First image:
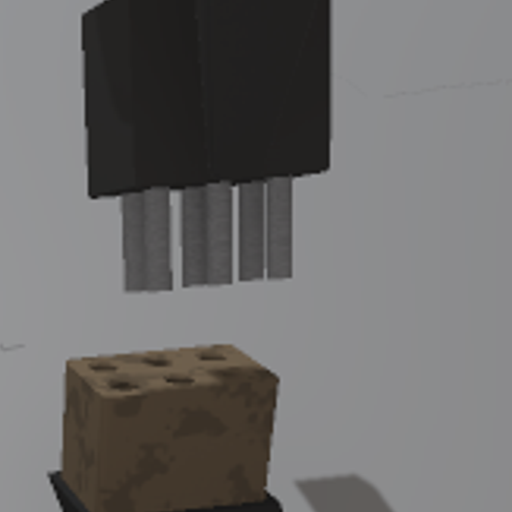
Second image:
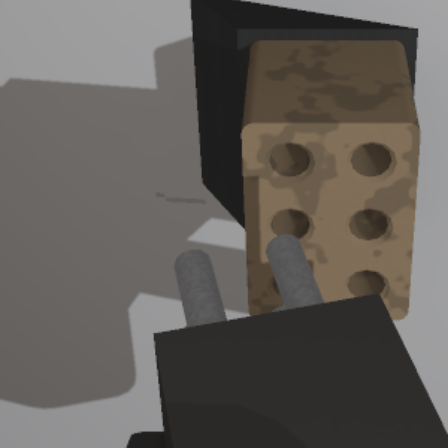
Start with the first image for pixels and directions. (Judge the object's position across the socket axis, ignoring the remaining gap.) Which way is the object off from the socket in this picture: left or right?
right

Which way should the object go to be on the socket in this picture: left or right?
left

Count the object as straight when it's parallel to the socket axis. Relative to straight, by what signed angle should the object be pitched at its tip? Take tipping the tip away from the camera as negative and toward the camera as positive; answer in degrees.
-13°

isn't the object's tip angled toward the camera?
yes

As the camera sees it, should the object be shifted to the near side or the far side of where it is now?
the far side

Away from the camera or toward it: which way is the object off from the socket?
toward

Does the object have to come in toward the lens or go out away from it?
out

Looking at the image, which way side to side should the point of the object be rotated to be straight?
Left
